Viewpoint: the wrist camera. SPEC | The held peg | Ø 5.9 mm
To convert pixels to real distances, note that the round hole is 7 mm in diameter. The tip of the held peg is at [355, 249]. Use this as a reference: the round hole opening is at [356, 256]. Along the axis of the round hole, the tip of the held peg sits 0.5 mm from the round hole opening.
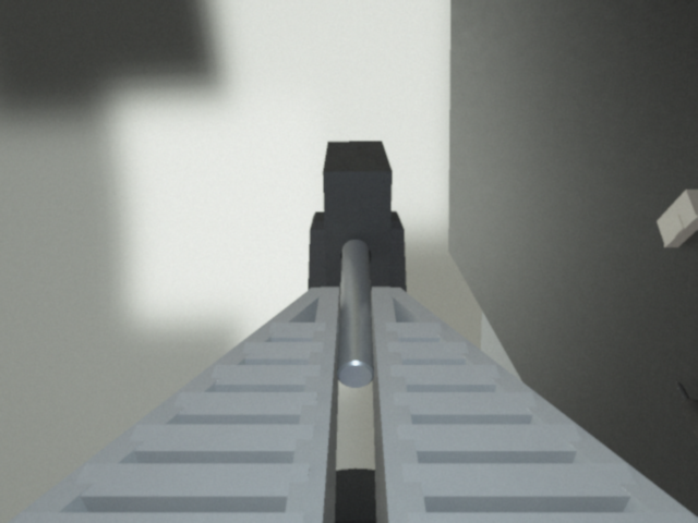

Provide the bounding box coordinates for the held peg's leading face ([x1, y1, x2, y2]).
[342, 238, 368, 260]
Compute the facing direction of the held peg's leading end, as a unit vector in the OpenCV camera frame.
[0.00, -0.53, 0.85]
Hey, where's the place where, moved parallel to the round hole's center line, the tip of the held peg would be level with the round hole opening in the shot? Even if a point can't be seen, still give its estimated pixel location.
[355, 249]
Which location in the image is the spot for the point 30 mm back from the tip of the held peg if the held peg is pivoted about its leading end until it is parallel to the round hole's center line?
[358, 323]
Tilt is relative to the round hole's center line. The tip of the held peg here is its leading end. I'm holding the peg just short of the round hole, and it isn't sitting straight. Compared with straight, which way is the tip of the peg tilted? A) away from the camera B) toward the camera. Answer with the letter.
B
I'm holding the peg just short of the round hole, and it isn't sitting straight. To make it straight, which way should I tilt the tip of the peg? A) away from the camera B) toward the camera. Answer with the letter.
A
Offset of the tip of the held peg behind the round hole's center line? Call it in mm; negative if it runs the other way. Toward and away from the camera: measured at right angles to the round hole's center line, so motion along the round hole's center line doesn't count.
-2
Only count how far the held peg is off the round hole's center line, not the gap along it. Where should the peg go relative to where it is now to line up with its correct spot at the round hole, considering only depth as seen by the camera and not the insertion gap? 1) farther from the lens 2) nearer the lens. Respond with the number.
1
